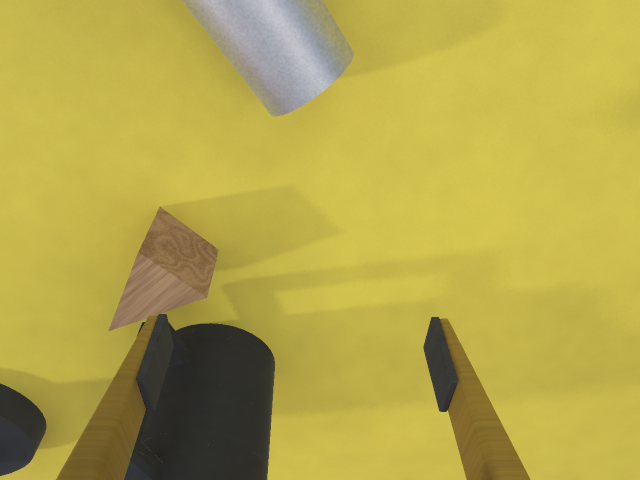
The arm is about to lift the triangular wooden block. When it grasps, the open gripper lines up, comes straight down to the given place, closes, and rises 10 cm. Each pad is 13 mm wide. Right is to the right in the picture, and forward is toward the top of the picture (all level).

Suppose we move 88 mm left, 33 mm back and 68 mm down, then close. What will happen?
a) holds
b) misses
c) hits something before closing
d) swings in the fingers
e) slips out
c

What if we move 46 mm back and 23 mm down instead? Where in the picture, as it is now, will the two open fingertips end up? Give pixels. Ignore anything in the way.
(208, 365) and (397, 366)

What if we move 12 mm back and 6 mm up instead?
(173, 375) and (425, 377)

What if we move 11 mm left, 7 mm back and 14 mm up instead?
(120, 385) and (391, 386)

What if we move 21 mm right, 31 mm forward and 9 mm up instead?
(228, 265) and (543, 269)

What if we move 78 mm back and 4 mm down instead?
(212, 457) and (397, 457)

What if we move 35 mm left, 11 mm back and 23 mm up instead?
(19, 428) and (304, 428)
